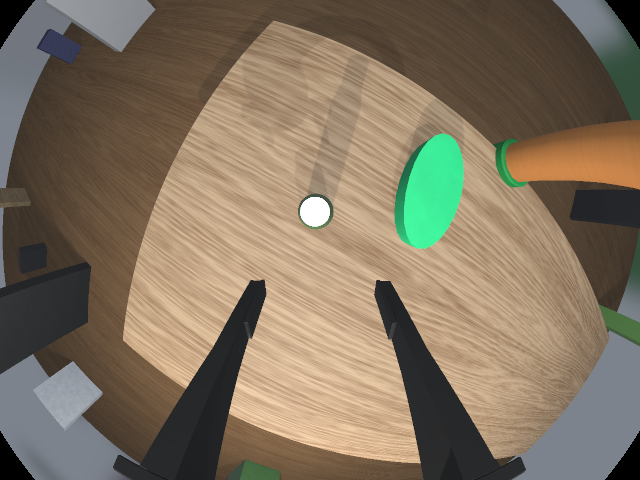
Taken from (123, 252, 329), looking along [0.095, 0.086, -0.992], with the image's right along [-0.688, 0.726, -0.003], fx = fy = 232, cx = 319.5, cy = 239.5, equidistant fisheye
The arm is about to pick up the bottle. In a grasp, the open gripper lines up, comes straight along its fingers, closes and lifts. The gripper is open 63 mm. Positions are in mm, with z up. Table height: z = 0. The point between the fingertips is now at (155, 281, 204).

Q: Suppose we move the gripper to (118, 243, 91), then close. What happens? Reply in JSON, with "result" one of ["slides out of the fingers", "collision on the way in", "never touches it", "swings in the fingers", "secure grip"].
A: {"result": "secure grip"}

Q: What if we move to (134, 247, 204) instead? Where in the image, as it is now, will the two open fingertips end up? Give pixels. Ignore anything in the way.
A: (245, 219) and (359, 219)

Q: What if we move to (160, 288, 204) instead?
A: (268, 301) and (375, 301)

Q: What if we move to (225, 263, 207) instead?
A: (184, 334) and (271, 345)

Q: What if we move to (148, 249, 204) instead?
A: (232, 240) and (343, 241)
